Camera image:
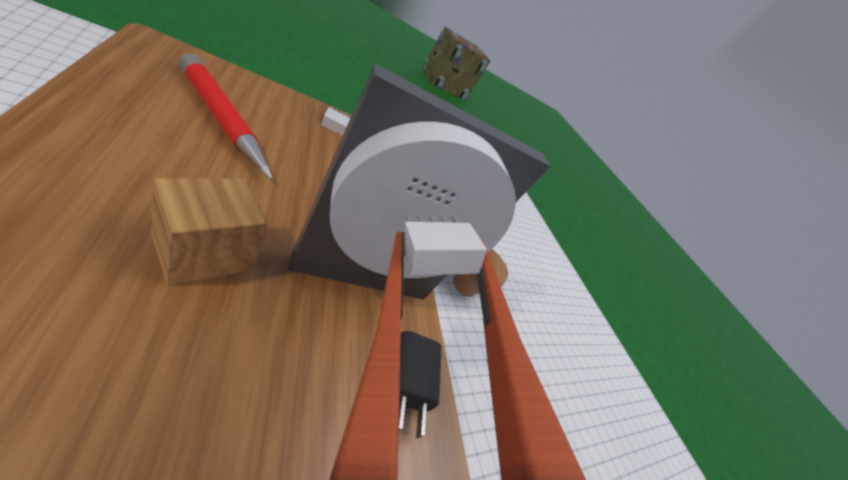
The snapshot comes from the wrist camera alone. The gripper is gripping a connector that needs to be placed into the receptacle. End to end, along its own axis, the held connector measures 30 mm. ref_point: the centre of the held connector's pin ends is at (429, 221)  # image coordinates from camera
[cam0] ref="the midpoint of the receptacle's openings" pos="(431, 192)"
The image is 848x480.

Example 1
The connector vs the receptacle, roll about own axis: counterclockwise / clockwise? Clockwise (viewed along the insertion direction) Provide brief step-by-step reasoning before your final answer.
Across its leading end, its midline runs from (404, 220) to (453, 221)
Matched to the receptacle, that would run from (407, 213) to (450, 228)
So it's rolled about 19° counterclockwise
Final answer: counterclockwise
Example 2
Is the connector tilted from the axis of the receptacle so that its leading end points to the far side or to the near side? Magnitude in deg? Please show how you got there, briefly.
If it were straight, the connector would be seen about 45° from end-on
It's seen about 33° from end-on
Its rear end leans 45 - 33 = 12° to the near side, so its leading end points to the far side
Final answer: far side, 12°
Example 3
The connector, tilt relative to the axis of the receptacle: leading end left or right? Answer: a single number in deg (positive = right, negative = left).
-8
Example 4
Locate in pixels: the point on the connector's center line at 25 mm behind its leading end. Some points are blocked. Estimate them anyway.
(445, 254)
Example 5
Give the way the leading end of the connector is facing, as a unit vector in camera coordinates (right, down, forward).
[-0.22, -0.53, 0.82]
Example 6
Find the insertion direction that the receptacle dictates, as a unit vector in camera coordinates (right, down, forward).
[-0.12, -0.73, 0.67]
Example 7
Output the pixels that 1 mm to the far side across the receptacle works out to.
1.7
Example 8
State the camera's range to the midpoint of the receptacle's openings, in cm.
15.7 cm
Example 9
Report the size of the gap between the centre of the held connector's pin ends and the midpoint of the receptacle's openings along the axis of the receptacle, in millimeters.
17.3 mm
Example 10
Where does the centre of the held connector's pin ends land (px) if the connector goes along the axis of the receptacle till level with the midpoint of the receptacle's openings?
(424, 195)
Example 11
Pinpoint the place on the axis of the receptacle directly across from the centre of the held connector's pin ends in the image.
(437, 218)
